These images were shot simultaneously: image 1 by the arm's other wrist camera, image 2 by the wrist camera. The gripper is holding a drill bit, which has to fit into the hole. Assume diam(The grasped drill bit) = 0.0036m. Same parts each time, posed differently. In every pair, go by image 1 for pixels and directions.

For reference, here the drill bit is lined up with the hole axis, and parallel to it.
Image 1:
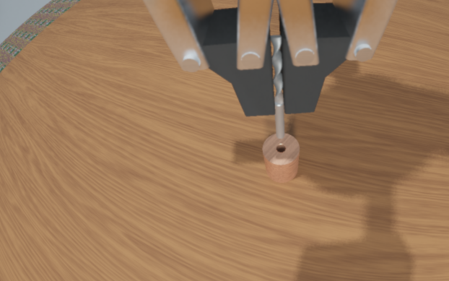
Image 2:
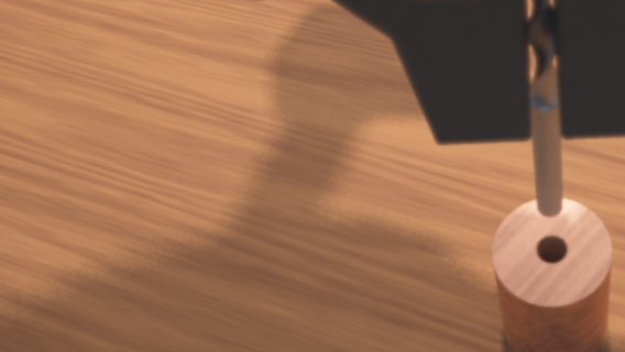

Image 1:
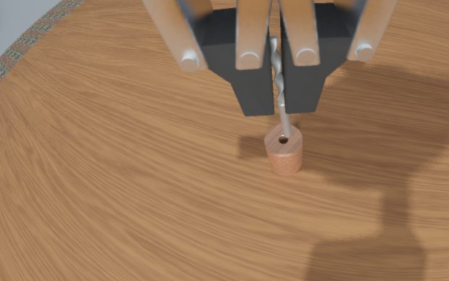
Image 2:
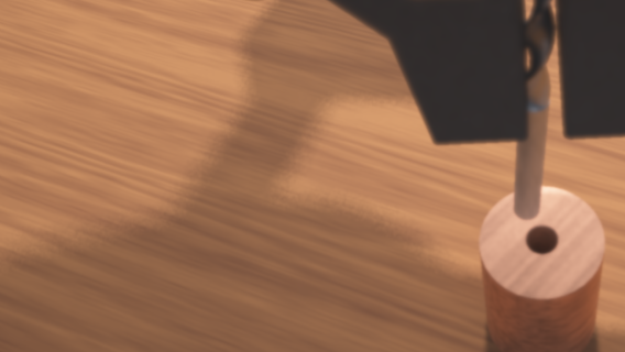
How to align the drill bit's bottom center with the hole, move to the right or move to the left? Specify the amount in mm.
2.1 mm left

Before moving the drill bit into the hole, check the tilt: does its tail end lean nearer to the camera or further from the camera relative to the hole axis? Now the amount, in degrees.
0°

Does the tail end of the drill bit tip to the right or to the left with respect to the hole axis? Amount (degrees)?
3° left
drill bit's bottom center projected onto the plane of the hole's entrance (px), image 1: [288, 141]

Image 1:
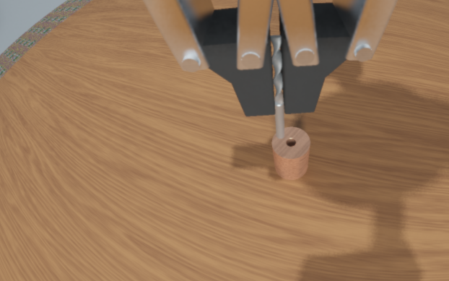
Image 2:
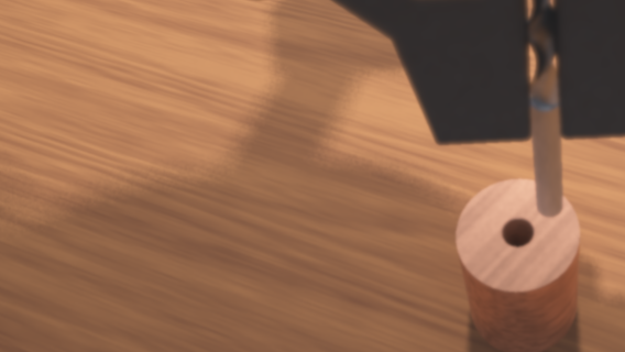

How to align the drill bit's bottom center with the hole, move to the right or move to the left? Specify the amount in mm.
4.6 mm right

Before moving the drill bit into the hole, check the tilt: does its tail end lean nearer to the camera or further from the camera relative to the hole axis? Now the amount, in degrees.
2° nearer

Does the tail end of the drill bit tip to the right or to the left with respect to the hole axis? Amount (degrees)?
1° right
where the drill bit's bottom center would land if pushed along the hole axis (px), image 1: [281, 143]

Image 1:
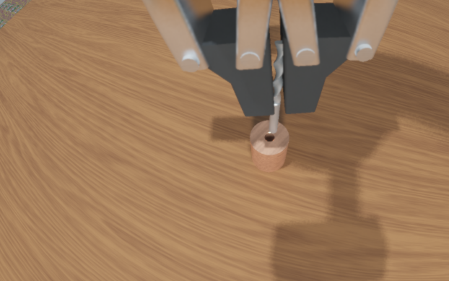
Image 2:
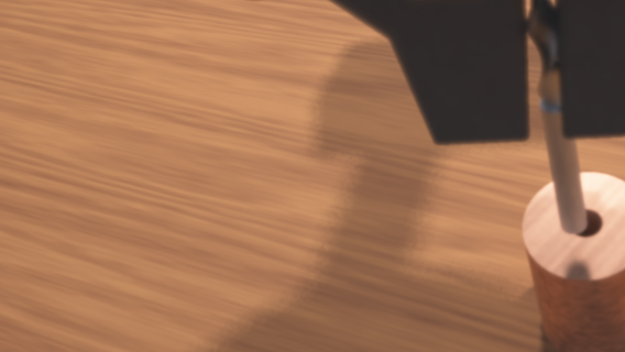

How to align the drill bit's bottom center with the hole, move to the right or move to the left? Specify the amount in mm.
1.3 mm left

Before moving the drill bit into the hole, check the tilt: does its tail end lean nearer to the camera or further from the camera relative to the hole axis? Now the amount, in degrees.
1° nearer

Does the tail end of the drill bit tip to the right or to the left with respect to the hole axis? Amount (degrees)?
1° right
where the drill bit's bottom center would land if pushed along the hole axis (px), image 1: [272, 132]
